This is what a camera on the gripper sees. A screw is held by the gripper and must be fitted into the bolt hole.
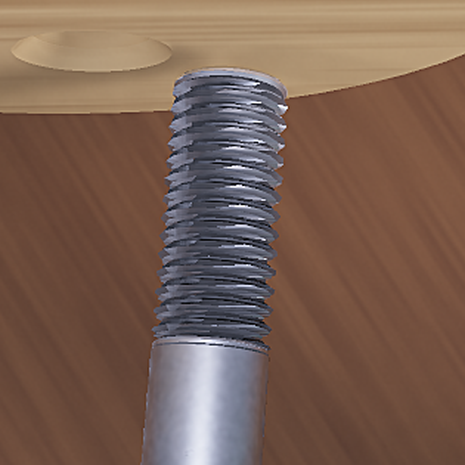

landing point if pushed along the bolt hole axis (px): (230, 49)
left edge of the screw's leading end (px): (174, 80)
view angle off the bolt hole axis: 76°
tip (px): (230, 85)
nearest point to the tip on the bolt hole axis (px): (91, 87)
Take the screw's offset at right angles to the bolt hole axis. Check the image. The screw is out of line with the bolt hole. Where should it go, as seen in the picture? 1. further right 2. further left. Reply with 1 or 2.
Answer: 2
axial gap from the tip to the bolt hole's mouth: 3 mm
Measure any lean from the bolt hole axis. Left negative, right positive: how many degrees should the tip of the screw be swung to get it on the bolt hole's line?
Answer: -5°
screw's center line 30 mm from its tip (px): (203, 438)
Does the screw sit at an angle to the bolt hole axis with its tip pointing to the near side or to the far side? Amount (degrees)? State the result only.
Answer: far side, 7°
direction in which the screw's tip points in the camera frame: [0.08, -0.98, 0.18]
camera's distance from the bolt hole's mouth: 11.3 cm
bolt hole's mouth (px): (91, 52)
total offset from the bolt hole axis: 12 mm
